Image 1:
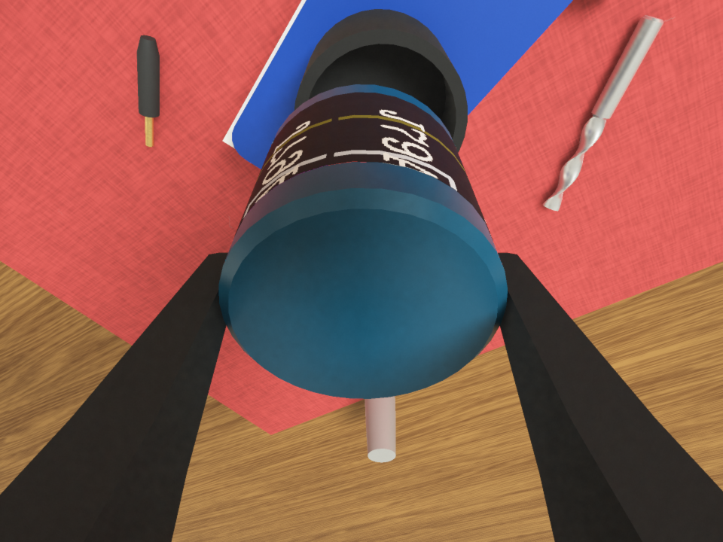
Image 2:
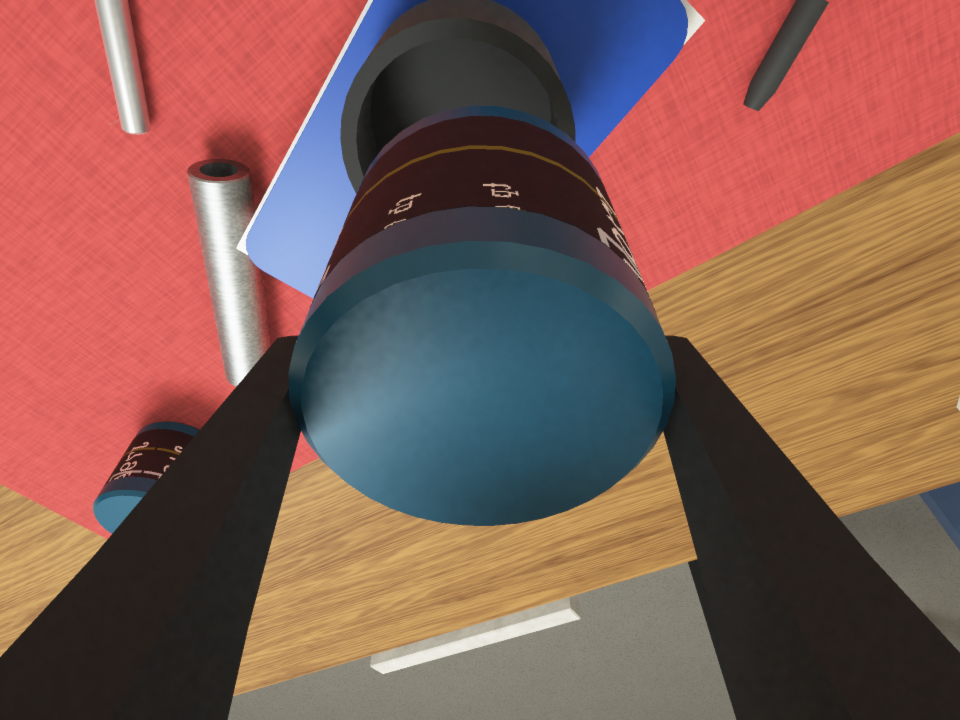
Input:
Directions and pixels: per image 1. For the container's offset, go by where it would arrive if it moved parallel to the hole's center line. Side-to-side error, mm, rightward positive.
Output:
-5.6 mm
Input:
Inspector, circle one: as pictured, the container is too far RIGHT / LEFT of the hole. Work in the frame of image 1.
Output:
Left
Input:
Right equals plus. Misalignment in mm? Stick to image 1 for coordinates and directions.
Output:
-5.6 mm
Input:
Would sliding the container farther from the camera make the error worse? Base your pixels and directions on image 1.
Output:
No
